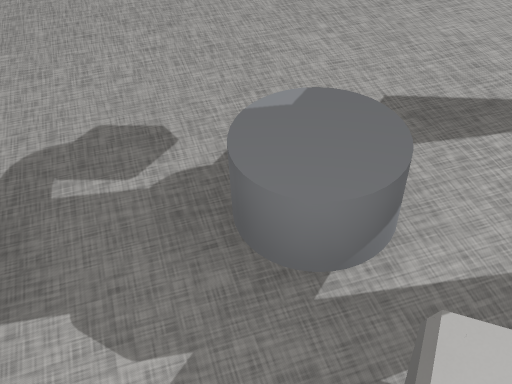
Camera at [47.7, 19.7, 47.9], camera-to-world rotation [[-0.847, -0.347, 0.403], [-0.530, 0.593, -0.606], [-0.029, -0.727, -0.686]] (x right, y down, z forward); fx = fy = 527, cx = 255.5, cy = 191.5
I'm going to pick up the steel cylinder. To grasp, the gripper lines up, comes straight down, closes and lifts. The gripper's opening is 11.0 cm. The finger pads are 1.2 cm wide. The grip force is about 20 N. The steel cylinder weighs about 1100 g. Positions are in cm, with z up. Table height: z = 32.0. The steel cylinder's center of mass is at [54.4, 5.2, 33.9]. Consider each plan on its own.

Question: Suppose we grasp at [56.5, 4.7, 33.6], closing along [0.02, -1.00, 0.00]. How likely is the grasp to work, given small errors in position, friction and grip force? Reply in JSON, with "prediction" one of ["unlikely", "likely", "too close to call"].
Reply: {"prediction": "too close to call"}

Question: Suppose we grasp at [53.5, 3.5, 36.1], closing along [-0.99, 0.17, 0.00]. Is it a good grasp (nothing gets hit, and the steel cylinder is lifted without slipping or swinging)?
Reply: No

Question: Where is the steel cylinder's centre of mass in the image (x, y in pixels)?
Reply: [316, 174]

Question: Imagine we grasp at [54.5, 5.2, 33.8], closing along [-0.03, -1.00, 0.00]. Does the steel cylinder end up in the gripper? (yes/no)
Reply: yes

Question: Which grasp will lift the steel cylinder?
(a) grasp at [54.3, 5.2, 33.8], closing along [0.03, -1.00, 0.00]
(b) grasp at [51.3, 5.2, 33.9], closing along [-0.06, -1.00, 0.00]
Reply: (a)

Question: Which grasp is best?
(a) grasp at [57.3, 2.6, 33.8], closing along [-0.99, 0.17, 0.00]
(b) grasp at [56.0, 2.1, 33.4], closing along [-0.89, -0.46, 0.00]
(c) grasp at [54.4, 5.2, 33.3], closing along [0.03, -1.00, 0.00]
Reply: (c)

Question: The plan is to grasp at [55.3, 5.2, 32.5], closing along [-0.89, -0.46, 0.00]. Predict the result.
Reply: It's held firmly, and lifts cleanly.

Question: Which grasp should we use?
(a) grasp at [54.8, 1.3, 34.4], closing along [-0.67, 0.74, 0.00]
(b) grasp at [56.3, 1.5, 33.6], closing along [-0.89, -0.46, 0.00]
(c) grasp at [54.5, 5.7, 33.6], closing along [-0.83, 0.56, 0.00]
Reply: (c)

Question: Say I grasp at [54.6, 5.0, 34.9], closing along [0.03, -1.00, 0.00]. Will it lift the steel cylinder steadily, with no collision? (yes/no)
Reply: yes
